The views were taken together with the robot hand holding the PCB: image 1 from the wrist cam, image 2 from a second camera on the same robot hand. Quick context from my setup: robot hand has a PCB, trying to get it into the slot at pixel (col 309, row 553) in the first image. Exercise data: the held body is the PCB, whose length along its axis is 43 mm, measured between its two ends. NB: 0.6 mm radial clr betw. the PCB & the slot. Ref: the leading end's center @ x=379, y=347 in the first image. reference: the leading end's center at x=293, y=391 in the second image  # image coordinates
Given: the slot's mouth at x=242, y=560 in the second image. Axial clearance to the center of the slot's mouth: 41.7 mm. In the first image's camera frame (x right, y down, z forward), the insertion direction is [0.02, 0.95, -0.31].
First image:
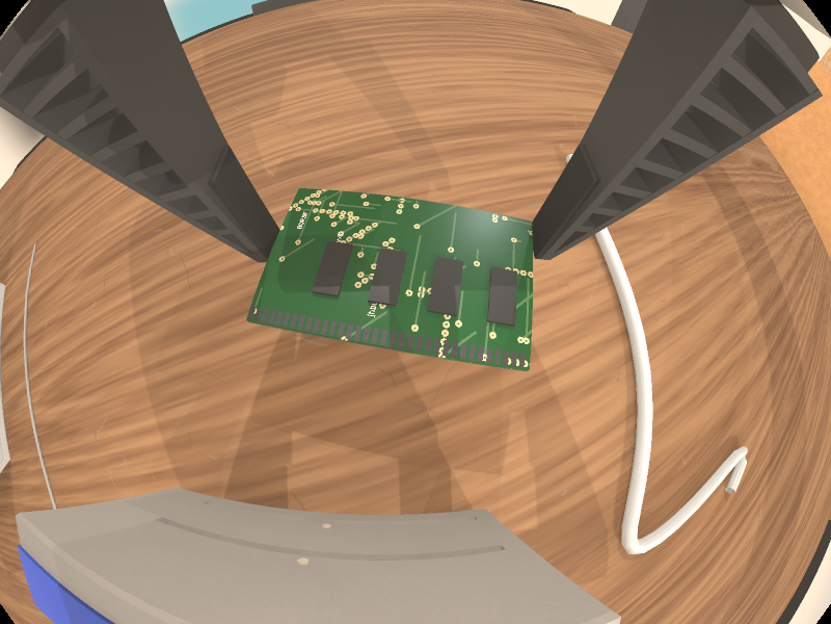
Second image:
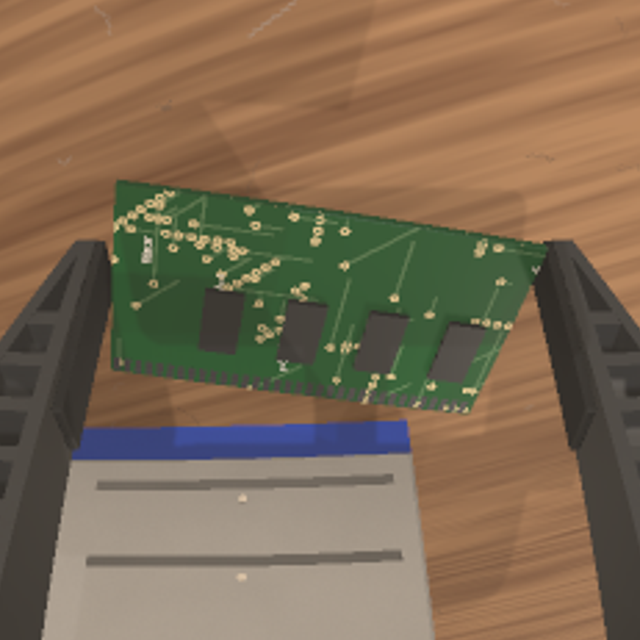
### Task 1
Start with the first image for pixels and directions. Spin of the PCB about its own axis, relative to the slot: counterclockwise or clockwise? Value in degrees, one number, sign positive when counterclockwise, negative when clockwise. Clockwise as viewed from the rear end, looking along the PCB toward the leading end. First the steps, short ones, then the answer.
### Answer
Across its leading end, its midline runs from x=251, y=322 to x=522, y=370
Matched to the slot, that would run from x=249, y=320 to x=520, y=371
So it's rolled about 2° clockwise
Answer: -2
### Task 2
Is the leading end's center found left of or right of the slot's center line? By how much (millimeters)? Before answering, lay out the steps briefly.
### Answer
Leading end at x=379, y=347, slot at x=309, y=553
Gap along the axis ≈ 41.7 mm
Pushed straight in, it lands at x=382, y=532
Its miss has a component of 74.8 px right
Scale that way ≈ 5.05 px/mm
Offset = 74.8 / 5.05 = 14.8 mm
Answer: 14.8 mm right
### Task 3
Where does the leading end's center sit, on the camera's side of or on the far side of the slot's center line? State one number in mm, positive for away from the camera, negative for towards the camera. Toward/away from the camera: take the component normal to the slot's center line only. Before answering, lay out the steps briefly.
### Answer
The first image: leading end at x=379, y=347, slot at x=309, y=553
The second image: leading end at x=293, y=391, slot at x=242, y=560
Let g be the gap along the axis, d the offset away from the first image's camera, and s the offset to the right in the first image
s ≈ 14.8 mm
In the first image it looks 41.9 mm out along the axis: 0.91 g + 0.41 d - 0.05 s = 41.9
In the second image it looks 29.6 mm out along the axis: 0.47 g + 0.88 d - 0.02 s = 29.6
Solving: g = 41.5 mm, d = 11.8 mm
Answer: 11.8
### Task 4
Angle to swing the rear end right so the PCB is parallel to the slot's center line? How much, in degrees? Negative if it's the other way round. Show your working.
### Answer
Leading end at x=379, y=347
30 mm back along its center line: x=404, y=236
If it were straight, that would be at x=382, y=233
The difference has a component of 21.6 px right
At about 3.81 px/mm, that's 21.6 / 3.81 = 5.7 mm
Its rear end leans asin(5.7 / 30) = 11° that way, so its leading end points left
Answer: -11
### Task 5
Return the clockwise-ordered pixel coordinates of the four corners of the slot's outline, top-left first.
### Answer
x=155, y=520, x=162, y=517, x=499, y=544, x=504, y=549
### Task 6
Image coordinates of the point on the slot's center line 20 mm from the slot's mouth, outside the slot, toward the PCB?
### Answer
x=304, y=449
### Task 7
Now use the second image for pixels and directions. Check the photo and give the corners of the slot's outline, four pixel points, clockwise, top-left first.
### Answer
x=88, y=555, x=400, y=549, x=401, y=560, x=86, y=566
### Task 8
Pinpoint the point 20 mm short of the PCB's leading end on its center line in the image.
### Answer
x=312, y=317
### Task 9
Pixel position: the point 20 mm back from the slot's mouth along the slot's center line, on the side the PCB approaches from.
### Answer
x=233, y=514
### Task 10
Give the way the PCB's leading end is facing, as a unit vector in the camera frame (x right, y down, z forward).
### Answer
[-0.19, 0.71, 0.68]
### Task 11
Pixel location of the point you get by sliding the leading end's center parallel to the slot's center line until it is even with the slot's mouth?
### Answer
x=299, y=506
